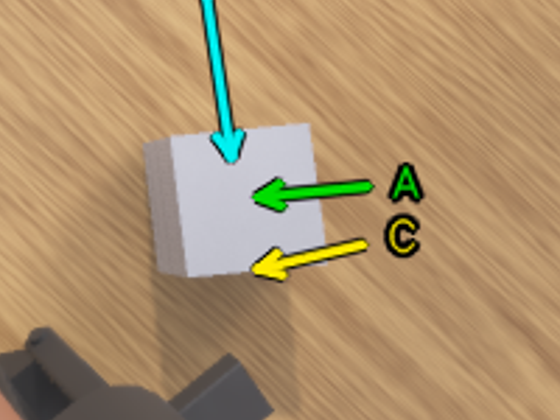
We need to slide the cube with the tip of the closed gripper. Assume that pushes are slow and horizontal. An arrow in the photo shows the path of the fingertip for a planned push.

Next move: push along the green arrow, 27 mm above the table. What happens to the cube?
It slides along with almost no turn.
